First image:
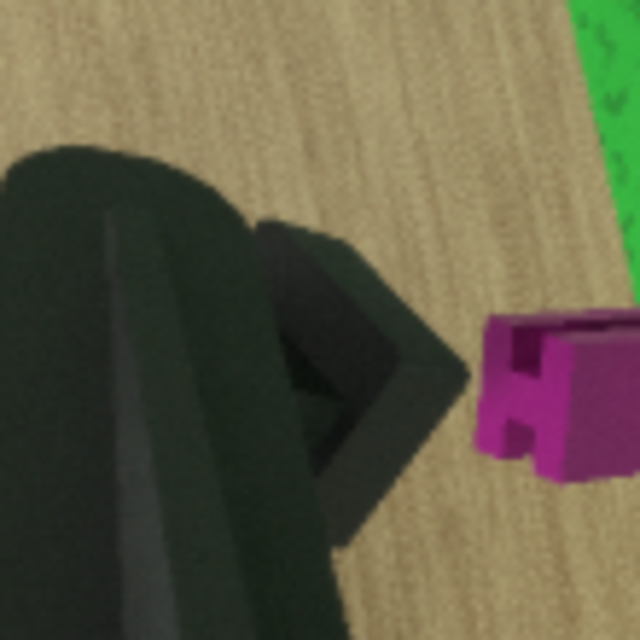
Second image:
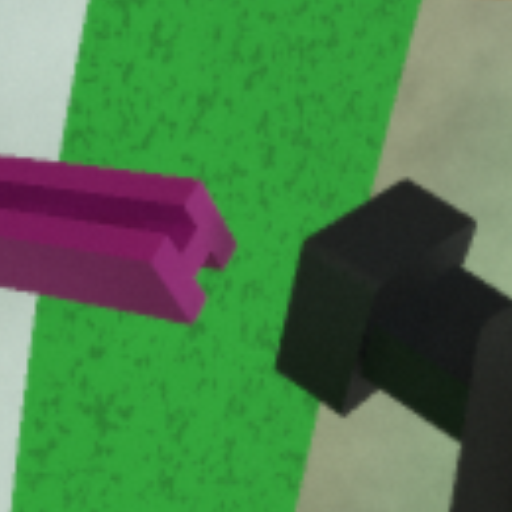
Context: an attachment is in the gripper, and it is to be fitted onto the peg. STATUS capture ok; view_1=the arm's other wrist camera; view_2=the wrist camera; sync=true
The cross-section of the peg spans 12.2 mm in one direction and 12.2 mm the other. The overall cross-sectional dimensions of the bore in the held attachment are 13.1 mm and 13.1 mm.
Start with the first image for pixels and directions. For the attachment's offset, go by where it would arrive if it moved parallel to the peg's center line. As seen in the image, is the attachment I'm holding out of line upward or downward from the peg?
upward
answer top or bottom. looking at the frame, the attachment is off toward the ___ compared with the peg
top
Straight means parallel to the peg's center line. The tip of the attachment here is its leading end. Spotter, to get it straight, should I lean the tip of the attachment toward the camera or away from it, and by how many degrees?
Toward the camera, 19.3°
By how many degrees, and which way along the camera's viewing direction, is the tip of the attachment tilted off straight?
19.3° away from the camera
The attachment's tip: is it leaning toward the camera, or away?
away
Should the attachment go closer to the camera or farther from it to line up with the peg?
Closer
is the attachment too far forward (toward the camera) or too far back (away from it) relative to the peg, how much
too far back, 1.1 mm
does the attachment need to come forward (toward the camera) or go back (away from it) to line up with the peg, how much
forward, 1.1 mm
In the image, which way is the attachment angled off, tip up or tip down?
Tip down
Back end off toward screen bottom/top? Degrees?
Toward screen top, 10.3°
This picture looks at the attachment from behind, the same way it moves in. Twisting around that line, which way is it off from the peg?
Clockwise.
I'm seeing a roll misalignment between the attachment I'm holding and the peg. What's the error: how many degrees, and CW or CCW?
25.3° CW
